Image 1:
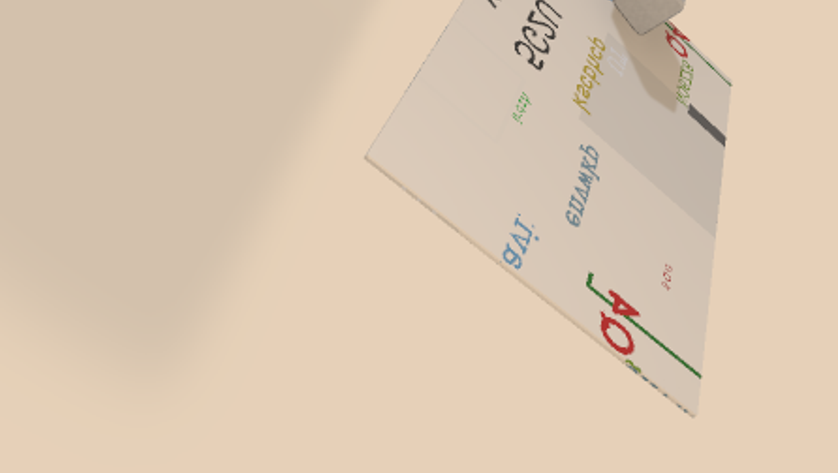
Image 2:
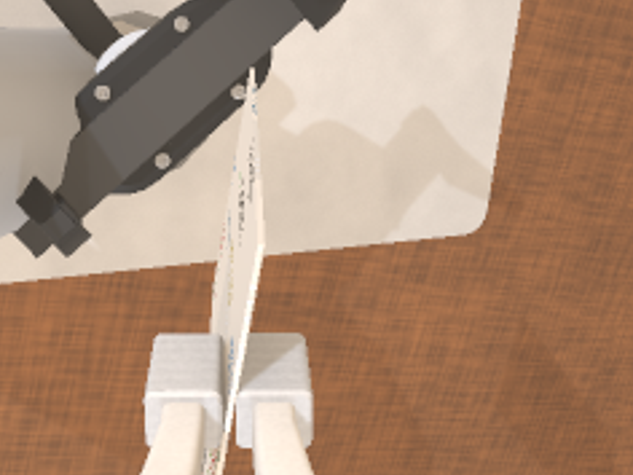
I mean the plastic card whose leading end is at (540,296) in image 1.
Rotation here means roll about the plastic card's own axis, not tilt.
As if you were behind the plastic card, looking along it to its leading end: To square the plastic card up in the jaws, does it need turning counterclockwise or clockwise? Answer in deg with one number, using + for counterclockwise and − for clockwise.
9
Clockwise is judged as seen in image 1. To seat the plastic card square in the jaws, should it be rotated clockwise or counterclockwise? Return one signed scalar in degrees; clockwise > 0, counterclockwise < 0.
9
